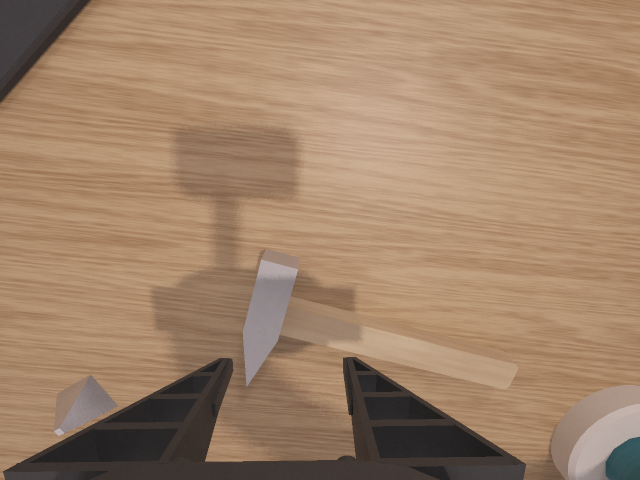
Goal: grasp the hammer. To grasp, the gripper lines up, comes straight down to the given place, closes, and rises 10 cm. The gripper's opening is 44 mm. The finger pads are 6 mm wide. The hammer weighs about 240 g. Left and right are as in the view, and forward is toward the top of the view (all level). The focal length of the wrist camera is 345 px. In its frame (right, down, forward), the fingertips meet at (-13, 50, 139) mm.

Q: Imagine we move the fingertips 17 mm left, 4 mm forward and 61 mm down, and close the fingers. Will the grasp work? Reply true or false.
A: true

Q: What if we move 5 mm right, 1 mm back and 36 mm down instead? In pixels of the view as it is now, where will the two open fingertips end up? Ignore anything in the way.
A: (260, 323) and (347, 322)

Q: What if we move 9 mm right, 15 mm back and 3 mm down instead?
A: (258, 390) and (362, 389)

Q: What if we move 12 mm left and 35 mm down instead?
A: (223, 323) and (312, 322)

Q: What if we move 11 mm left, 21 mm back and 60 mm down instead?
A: (239, 333) and (314, 333)

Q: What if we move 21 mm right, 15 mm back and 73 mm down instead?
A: (294, 313) and (366, 312)

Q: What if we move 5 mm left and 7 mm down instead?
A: (224, 354) and (329, 353)

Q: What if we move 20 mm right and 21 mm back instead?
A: (283, 406) and (388, 405)
